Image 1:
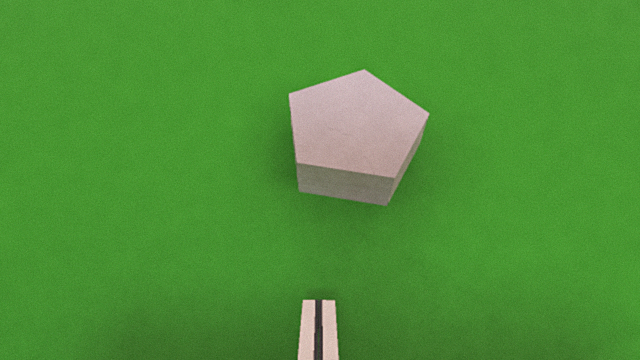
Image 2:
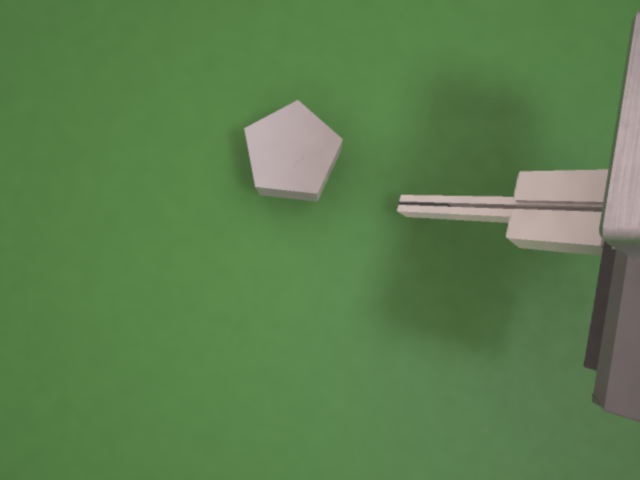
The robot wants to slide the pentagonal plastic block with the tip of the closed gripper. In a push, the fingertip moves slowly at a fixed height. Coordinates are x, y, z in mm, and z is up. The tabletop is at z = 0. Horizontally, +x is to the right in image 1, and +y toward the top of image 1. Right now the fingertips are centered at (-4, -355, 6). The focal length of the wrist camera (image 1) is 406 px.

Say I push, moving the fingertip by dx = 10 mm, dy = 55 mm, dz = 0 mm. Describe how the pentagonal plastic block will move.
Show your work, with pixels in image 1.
The push goes from (318, 314) to (344, 166).
In image 1, it goes mostly up.
The center of mass is at (352, 136). Projected to the push's height, it's at (352, 141).
The push's line passes through the center of mass.
Pushing up, through the center of mass, slides it with almost no turn.
Answer: It slides along with almost no turn.
